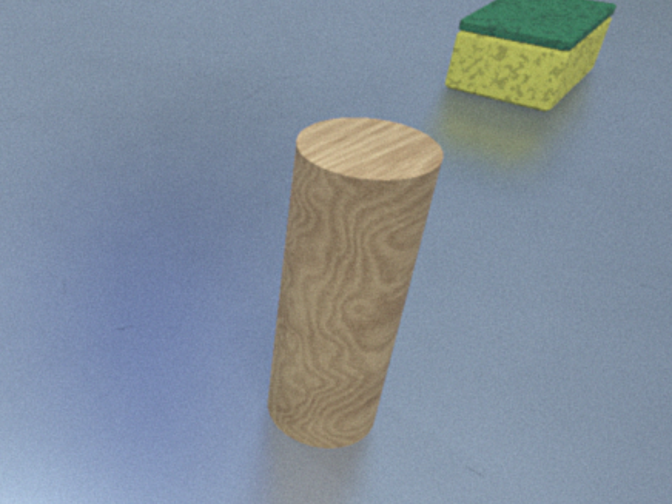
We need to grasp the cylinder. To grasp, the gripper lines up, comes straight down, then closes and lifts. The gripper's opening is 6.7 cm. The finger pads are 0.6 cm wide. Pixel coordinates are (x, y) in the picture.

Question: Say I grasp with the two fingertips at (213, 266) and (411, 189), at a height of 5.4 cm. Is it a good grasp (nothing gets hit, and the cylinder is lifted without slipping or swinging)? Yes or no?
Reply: No
